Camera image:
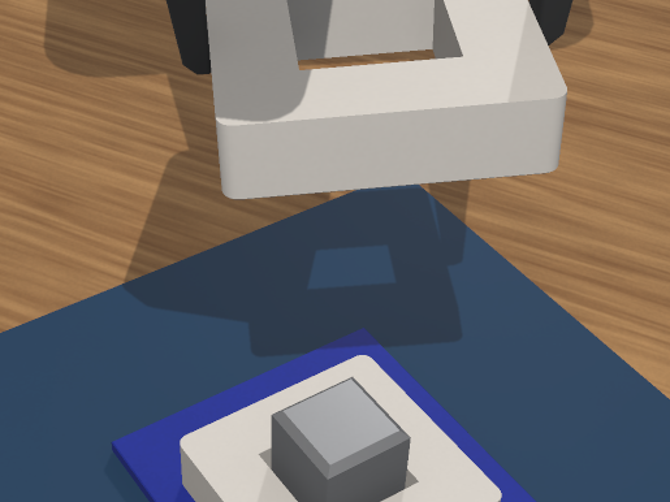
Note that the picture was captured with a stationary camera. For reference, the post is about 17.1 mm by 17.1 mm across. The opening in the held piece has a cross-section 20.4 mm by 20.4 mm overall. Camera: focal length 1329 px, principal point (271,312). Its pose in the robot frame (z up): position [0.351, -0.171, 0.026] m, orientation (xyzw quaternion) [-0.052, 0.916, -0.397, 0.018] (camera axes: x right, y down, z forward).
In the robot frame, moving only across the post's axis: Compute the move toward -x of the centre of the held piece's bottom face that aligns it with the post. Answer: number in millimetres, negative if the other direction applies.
-1.2
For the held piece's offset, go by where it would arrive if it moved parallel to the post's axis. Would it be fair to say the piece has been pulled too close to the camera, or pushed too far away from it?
pulled
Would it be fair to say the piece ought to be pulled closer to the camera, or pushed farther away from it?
pushed
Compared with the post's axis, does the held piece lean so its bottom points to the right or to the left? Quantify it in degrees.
right, 3°
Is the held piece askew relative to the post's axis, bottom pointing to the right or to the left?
right
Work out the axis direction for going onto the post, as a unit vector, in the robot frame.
[0.00, 0.00, -1.00]
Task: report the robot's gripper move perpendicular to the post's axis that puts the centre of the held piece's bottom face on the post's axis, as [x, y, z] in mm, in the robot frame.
[1.2, -1.5, 0.0]
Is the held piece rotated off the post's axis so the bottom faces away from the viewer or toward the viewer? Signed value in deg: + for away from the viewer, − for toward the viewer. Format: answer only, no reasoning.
-1
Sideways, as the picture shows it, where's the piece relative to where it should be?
Too far right
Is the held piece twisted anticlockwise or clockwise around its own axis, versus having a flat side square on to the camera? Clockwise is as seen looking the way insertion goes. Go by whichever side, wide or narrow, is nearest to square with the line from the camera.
anticlockwise
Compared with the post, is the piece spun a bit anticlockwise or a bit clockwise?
clockwise
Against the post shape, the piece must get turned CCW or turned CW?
CCW
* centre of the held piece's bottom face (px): (370,94)
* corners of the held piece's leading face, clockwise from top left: (208,28), (493,4), (561,173), (223,202)
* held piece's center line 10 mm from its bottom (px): (370,29)
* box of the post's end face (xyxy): [282, 378, 399, 465]
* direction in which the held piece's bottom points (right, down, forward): [0.05, 0.74, 0.67]
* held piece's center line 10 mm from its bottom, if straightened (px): (374,29)
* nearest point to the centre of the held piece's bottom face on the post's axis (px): (362,88)
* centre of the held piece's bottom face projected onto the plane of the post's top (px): (347,427)
